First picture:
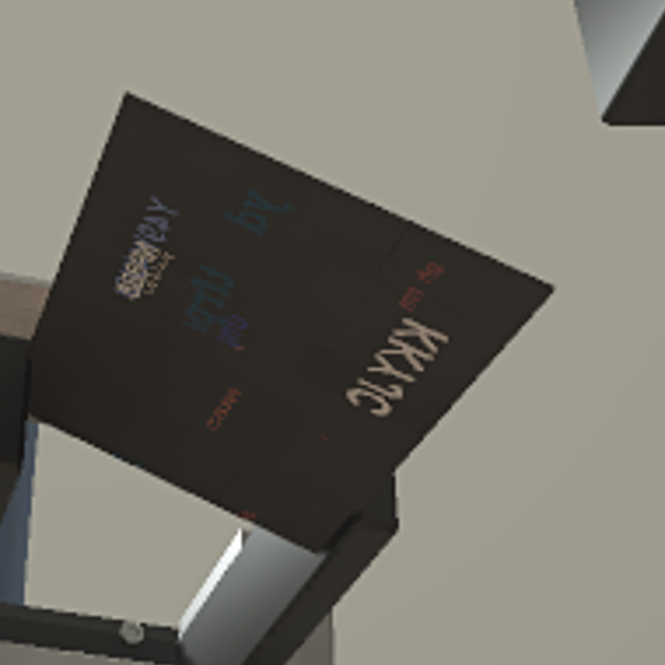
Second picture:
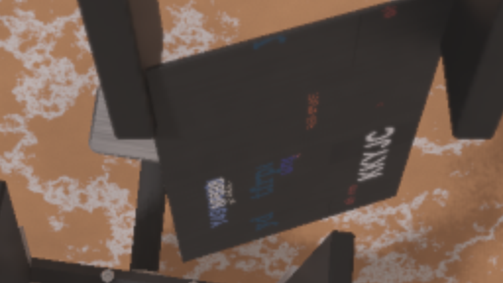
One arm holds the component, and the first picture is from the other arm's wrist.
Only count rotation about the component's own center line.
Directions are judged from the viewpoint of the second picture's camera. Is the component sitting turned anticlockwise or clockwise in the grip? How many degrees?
Anticlockwise, 18°

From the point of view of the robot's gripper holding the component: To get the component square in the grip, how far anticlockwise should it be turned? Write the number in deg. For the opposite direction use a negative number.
-18

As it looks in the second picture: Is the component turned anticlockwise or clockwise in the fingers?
Anticlockwise
